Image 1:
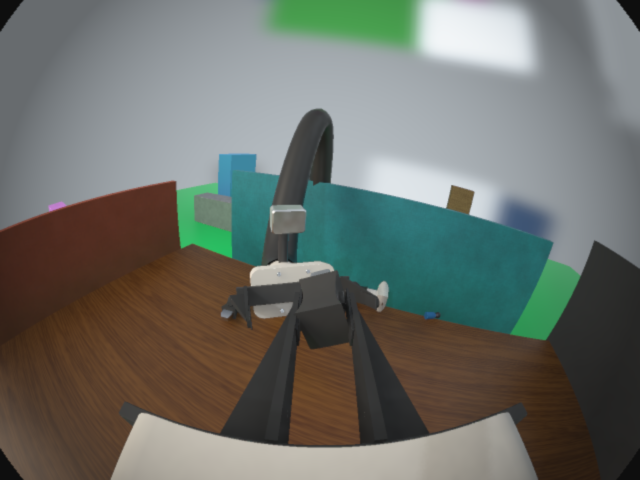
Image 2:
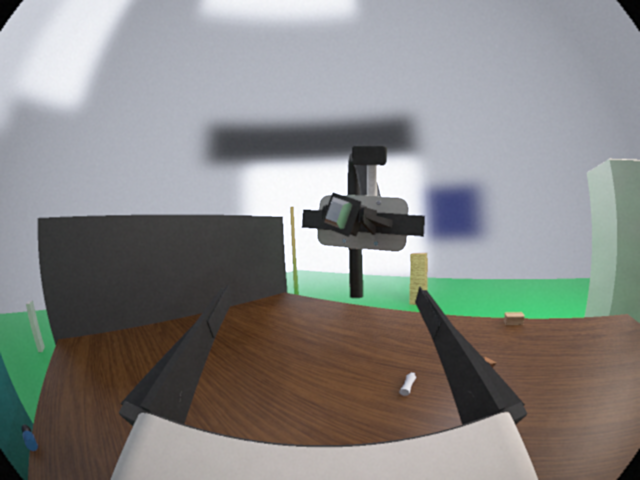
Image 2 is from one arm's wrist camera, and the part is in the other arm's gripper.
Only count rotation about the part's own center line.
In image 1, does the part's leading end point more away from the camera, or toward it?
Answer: Away
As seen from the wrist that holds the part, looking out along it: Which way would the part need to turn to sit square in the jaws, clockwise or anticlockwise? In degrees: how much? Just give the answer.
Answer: 17° clockwise
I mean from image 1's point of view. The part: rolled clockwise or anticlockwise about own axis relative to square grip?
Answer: Anticlockwise
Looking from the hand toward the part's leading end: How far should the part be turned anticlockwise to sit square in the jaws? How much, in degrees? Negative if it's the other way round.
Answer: -17
